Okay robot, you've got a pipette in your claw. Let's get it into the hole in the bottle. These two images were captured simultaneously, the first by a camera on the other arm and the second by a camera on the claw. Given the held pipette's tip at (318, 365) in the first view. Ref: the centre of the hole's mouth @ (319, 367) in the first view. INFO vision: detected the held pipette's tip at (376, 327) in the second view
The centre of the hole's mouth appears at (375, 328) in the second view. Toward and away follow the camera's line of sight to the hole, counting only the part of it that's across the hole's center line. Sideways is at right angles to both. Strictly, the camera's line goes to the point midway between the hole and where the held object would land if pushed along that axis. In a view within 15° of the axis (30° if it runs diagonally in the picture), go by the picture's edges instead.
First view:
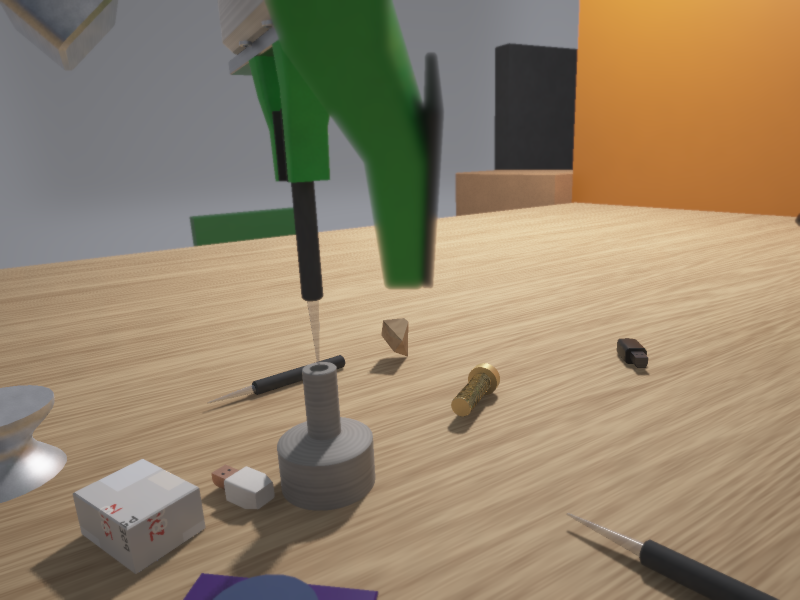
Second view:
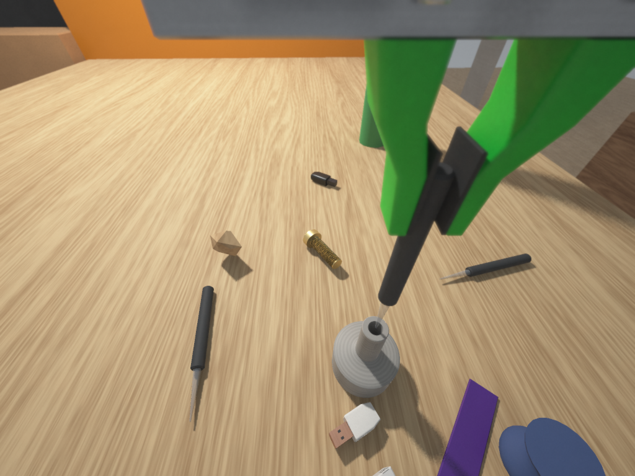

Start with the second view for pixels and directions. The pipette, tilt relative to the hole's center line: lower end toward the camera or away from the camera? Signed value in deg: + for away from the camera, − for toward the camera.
0
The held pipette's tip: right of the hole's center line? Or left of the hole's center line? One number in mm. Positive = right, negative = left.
0
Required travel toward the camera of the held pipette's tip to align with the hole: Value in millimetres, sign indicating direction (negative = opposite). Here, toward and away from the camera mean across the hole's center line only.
0
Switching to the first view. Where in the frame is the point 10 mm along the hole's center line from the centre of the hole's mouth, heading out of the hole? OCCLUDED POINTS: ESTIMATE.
(317, 346)
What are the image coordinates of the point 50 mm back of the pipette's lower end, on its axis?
(308, 253)
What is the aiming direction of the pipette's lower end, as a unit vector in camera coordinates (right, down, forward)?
[0.04, 0.96, 0.26]
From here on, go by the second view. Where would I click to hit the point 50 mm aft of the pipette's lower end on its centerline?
(397, 273)
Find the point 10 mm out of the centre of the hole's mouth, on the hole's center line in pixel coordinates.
(378, 319)
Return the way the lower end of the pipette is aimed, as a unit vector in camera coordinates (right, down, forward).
[0.00, 0.70, 0.72]
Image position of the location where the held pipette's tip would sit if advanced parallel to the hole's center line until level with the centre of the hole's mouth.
(375, 328)
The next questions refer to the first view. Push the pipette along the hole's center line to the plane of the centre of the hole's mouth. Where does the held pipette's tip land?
(318, 368)
